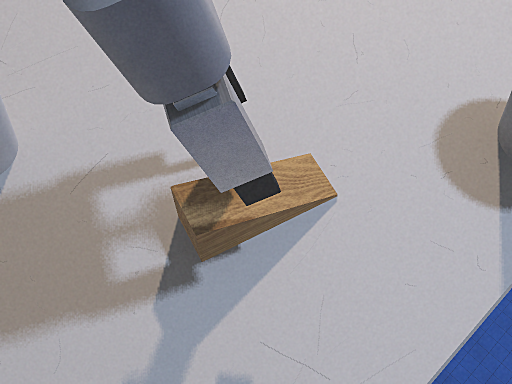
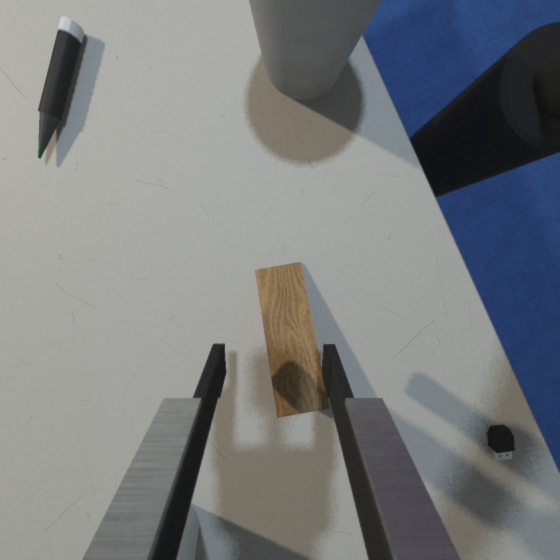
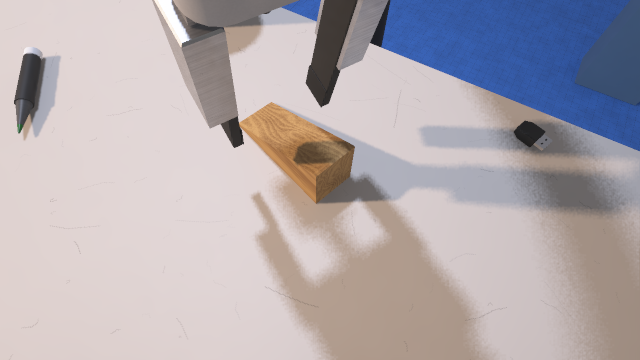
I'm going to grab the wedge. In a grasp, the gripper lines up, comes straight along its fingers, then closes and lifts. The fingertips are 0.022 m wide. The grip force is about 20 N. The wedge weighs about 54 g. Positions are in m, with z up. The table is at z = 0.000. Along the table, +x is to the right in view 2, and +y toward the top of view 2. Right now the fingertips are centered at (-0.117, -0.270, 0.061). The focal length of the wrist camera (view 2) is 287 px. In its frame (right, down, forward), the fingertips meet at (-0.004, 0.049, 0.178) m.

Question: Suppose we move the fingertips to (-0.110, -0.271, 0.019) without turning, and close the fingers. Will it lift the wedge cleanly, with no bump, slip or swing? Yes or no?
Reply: Yes

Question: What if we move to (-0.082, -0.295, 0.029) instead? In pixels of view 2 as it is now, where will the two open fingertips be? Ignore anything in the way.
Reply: (280, 375) and (361, 375)

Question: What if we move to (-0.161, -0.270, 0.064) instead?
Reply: (151, 360) and (250, 360)
